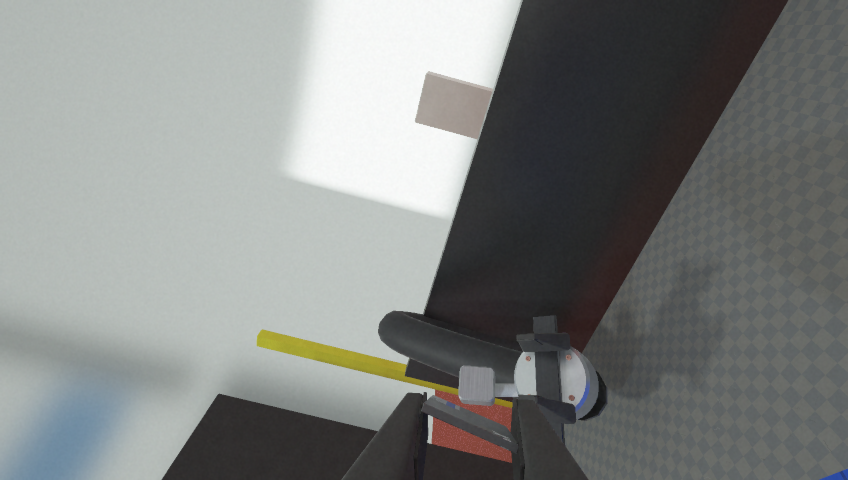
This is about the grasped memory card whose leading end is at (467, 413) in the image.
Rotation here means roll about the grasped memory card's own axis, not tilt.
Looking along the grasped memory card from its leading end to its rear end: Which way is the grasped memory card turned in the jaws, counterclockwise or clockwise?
Counterclockwise

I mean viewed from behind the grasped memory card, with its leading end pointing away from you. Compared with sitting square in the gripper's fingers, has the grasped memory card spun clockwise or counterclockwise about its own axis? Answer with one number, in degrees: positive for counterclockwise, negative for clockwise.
-19

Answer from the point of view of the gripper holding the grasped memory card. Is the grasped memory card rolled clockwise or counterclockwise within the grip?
Clockwise

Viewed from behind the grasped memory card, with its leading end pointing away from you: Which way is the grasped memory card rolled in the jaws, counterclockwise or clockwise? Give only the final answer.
Clockwise
